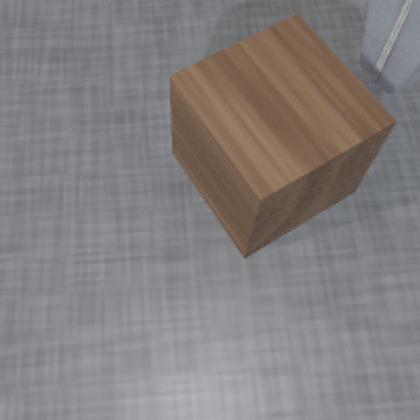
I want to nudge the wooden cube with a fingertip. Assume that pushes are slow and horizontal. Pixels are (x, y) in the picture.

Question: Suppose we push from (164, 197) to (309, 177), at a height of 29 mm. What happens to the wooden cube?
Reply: It slides, and turns counterclockwise by about 30° (seen from above).

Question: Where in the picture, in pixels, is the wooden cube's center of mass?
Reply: (270, 138)
